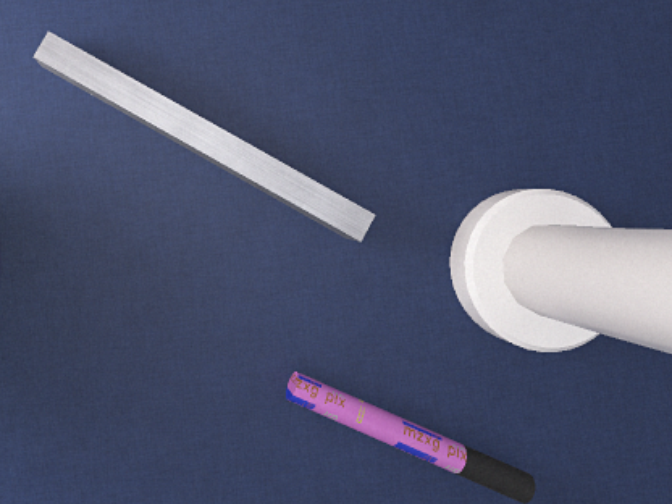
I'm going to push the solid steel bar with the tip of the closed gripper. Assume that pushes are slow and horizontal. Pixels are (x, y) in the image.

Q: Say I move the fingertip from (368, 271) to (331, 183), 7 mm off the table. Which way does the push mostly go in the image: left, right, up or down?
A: up

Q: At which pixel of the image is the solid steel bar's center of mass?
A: (200, 137)

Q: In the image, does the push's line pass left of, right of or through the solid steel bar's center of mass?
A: Right of it

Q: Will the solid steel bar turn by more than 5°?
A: Yes.
